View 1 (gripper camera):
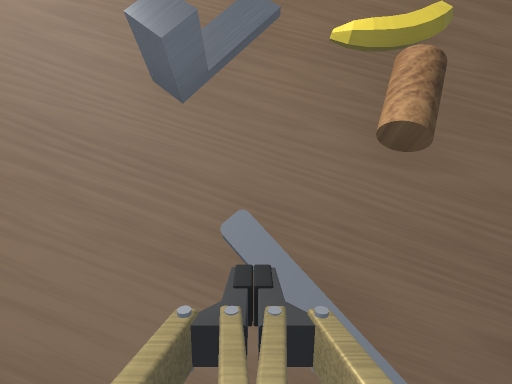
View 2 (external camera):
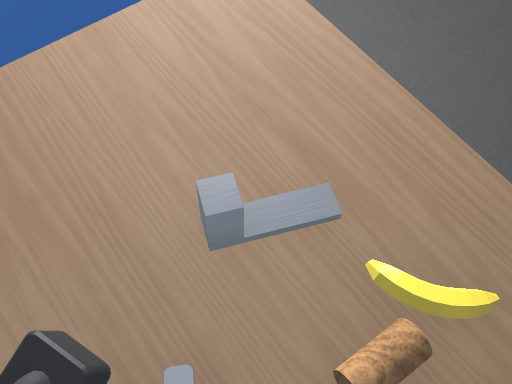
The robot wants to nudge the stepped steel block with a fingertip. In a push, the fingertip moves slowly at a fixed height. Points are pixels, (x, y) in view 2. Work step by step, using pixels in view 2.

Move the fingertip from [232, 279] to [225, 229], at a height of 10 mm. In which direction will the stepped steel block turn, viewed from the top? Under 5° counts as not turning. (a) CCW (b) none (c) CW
Center of mass: [242, 212]
Looking along the push, its line passes 16 mm left of the center of mass.
Pushing on the left turns it clockwise.
Answer: c
